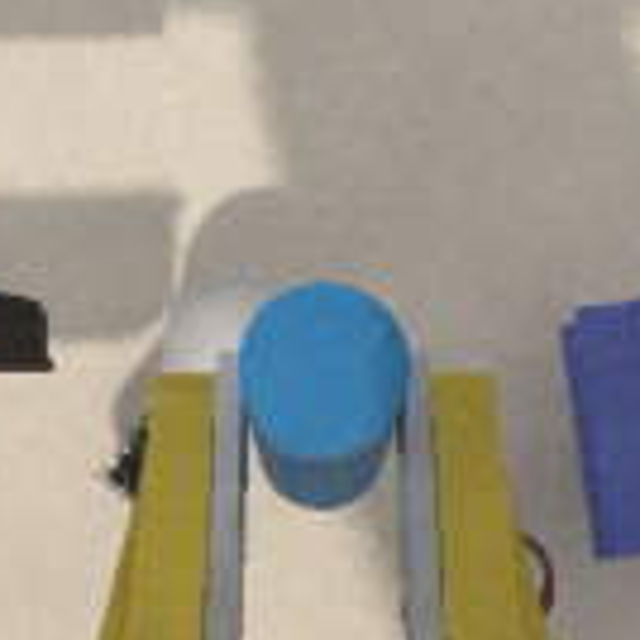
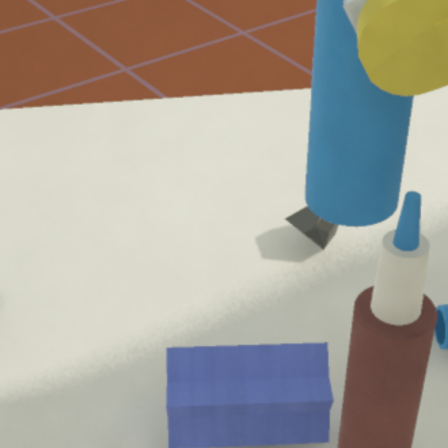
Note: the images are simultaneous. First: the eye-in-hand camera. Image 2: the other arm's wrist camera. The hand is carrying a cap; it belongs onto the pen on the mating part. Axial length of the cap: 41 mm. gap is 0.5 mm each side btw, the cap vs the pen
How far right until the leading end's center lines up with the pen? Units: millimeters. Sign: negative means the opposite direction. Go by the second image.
8.5
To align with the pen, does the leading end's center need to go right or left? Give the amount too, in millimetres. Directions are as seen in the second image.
8.5 mm right
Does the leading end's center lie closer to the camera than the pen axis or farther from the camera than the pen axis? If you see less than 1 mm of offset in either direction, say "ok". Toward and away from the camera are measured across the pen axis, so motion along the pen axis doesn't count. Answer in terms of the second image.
closer
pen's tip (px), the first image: (518, 571)
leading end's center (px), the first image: (321, 447)
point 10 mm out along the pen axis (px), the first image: (531, 564)
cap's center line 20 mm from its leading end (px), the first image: (322, 413)
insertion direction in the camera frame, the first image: [0.00, 0.29, 0.96]
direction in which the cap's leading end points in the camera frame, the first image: [0.00, 0.29, 0.96]
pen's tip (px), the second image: (413, 195)
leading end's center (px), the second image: (351, 199)
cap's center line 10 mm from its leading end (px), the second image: (358, 133)
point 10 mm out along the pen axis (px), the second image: (422, 140)
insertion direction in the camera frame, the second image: [-0.04, 0.78, 0.62]
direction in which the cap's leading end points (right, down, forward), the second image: [-0.04, 0.78, 0.62]
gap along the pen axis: 12.6 mm
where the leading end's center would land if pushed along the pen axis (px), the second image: (343, 275)
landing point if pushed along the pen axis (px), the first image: (321, 464)
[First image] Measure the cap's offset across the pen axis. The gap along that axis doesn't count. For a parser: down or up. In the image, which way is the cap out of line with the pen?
up
